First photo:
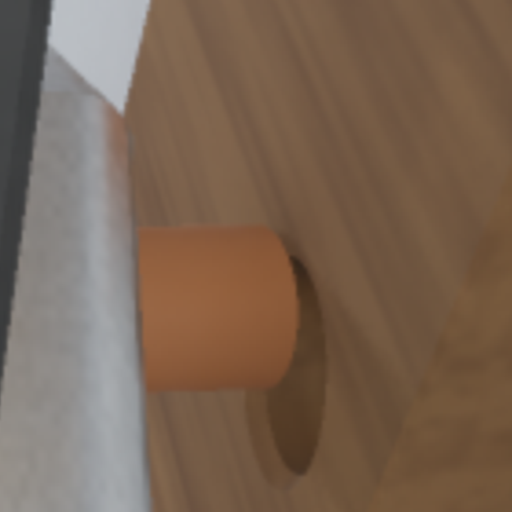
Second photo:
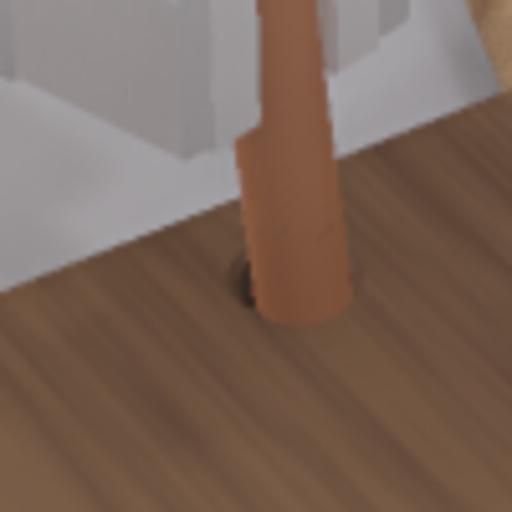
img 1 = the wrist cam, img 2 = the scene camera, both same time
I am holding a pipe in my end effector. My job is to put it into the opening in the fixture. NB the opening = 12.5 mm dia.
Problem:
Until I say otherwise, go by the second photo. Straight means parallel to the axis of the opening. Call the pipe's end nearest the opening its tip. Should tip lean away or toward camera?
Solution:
away
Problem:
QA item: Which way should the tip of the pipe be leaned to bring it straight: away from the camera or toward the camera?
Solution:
The tip should be leaned 5° away from the camera.
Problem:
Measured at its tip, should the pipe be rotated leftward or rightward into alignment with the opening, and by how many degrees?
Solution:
Leftward, 5°
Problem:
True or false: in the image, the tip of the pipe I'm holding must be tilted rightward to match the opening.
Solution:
False
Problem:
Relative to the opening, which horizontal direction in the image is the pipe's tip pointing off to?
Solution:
Right
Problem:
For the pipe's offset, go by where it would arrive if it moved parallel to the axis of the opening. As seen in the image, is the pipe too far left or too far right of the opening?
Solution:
Too far right
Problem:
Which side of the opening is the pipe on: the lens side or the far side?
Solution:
the lens side
